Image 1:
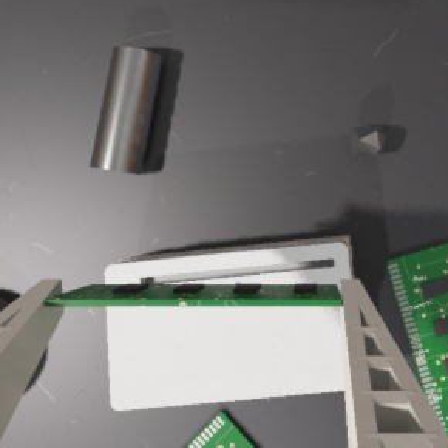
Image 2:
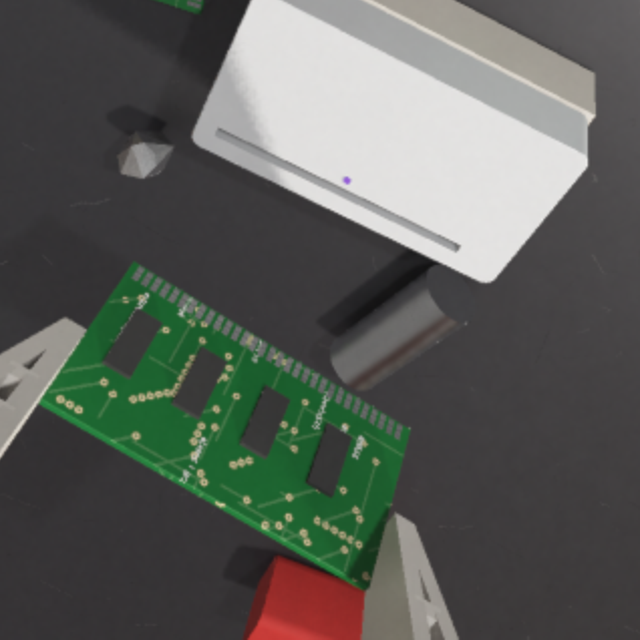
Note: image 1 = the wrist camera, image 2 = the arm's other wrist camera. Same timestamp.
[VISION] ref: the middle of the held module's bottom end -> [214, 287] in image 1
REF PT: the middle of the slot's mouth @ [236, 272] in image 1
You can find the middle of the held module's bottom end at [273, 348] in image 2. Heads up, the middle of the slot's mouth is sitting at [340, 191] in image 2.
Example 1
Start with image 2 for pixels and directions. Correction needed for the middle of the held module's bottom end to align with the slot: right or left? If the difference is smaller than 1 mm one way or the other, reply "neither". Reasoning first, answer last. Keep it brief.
Leading end at [273, 348], slot at [340, 191]
Gap along the axis ≈ 52.6 mm
Pushed straight in, it lands at [329, 187]
Its miss has a component of 11.2 px left
Scale that way ≈ 4.14 px/mm
Offset = 11.2 / 4.14 = 2.7 mm
Answer: right

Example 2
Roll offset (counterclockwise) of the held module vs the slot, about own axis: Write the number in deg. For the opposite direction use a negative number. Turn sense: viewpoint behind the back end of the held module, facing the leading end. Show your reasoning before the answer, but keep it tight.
Across its leading end, its midline runs from [138, 266] to [403, 427]
Matched to the slot, that would run from [132, 275] to [411, 420]
So it's rolled about 6° clockwise
Answer: -6

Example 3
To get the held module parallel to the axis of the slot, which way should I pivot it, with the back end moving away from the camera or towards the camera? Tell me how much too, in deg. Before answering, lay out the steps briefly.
Leading end at [273, 348]
30 mm back along its center line: [218, 473]
If it were straight, that would be at [229, 478]
The difference has a component of 0.6 px towards the camera
At about 3.3 px/mm, that's 0.6 / 3.3 = 0.2 mm
Its back end leans asin(0.2 / 30) = 0° that way
Answer: 0°

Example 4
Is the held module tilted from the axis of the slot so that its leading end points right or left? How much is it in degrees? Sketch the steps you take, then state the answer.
Leading end at [273, 348]
30 mm back along its center line: [218, 473]
If it were straight, that would be at [229, 478]
The difference has a component of 11.6 px left
At about 5.82 px/mm, that's 11.6 / 5.82 = 2.0 mm
Its back end leans asin(2.0 / 30) = 4° that way, so its leading end points right
Answer: 4° right

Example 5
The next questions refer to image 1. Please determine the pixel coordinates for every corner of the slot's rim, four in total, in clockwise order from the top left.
[140, 277], [333, 258], [334, 267], [140, 286]

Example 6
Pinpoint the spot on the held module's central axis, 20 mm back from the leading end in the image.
[203, 295]

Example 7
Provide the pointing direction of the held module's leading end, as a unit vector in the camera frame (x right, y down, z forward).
[0.00, 0.19, 0.98]

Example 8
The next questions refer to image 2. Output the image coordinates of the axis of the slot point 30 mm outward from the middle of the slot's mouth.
[312, 276]

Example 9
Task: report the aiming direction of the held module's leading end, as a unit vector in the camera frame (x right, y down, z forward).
[0.23, -0.56, 0.80]

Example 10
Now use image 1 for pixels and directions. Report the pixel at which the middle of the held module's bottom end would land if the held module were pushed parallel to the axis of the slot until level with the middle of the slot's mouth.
[244, 271]
